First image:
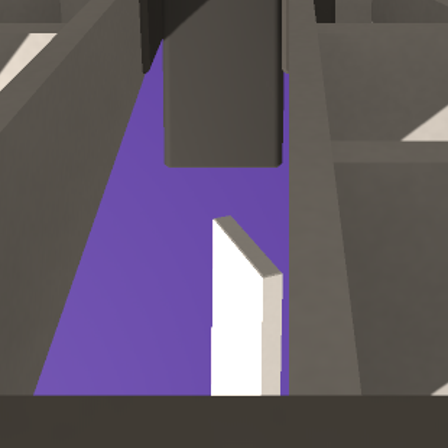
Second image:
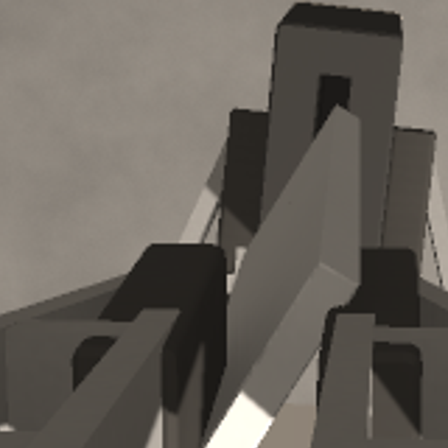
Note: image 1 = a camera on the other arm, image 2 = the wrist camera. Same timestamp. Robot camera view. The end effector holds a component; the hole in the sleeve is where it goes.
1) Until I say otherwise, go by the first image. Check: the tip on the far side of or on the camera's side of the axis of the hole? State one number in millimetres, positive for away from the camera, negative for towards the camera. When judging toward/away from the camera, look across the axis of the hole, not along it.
-0.2

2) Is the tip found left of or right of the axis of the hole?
Right

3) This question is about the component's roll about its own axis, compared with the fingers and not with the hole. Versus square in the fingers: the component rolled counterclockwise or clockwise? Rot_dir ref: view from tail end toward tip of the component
Clockwise

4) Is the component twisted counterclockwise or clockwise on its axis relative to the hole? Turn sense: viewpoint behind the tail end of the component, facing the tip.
Clockwise

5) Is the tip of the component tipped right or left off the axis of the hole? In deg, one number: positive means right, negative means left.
+1
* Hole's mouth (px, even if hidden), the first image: (231, 127)
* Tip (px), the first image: (245, 243)
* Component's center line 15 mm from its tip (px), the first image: (244, 338)
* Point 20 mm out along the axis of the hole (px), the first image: (232, 257)
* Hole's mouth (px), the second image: (326, 159)
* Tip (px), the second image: (301, 187)
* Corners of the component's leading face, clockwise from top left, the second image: (336, 104), (360, 118), (266, 268), (243, 254)
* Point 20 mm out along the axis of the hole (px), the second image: (318, 193)
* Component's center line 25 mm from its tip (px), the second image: (291, 239)
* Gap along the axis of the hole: 17.7 mm
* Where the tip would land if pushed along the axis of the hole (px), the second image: (309, 158)
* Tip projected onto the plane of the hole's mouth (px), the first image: (245, 127)

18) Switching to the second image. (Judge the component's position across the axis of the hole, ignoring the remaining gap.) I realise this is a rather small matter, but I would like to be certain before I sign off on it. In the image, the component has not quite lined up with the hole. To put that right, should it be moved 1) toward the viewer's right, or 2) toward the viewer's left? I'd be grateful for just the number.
1

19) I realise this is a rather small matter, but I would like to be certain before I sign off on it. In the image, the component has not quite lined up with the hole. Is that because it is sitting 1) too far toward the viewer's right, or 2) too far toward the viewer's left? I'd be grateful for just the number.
2
